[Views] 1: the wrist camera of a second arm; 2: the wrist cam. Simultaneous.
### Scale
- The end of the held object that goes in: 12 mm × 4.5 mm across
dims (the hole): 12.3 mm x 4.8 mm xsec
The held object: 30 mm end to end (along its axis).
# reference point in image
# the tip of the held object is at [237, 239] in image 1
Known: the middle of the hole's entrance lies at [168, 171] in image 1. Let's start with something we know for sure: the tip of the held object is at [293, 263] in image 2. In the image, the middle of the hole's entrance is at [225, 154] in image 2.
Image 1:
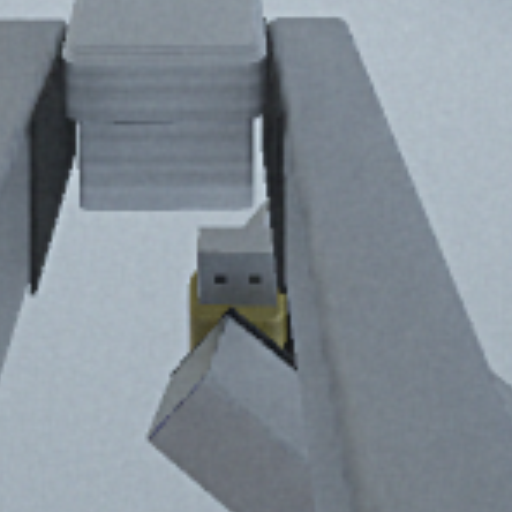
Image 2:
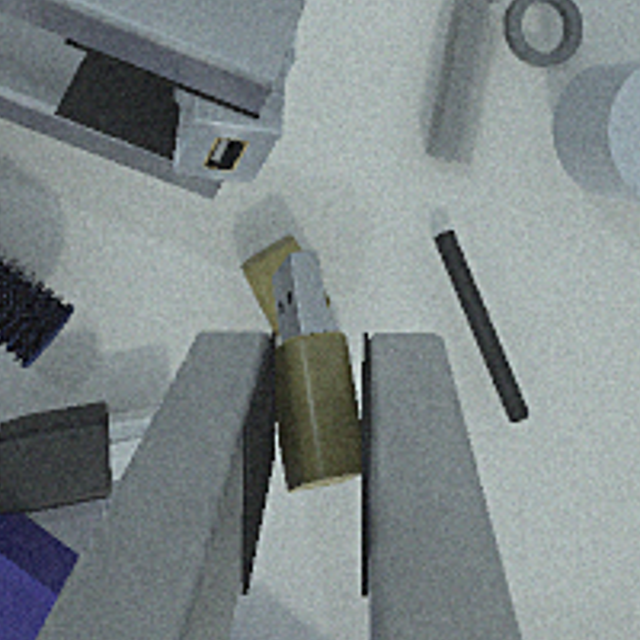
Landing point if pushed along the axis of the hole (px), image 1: [238, 119]

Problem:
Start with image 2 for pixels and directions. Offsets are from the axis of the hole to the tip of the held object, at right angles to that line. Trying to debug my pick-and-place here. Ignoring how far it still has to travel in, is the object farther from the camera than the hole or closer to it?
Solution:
Closer
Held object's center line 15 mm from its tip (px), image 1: [237, 304]

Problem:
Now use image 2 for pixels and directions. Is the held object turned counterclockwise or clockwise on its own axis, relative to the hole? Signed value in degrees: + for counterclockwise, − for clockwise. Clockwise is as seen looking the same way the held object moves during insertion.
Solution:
+1
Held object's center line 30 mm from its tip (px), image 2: [326, 481]
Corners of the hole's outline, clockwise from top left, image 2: [218, 138], [246, 142], [231, 170], [204, 166]
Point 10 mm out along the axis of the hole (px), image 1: [169, 234]

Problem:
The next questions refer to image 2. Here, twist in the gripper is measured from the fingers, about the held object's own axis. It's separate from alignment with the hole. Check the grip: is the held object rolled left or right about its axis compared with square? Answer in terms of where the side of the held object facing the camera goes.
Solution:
Right
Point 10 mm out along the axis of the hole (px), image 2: [219, 210]

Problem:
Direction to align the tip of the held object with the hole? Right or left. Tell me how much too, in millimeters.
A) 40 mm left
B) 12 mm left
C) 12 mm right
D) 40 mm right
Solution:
B
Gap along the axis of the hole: 20 mm
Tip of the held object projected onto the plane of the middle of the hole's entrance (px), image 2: [299, 140]

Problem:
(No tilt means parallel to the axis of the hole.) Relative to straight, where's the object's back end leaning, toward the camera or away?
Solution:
It's leaning away from the camera.

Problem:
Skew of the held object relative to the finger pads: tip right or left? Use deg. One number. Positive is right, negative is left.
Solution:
-11

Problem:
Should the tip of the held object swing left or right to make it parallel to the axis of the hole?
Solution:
Right

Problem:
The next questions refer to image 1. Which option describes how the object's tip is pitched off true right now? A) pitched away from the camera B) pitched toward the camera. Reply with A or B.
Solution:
B

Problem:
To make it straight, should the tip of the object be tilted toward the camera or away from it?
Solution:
The tip should be tilted 12° away from the camera.
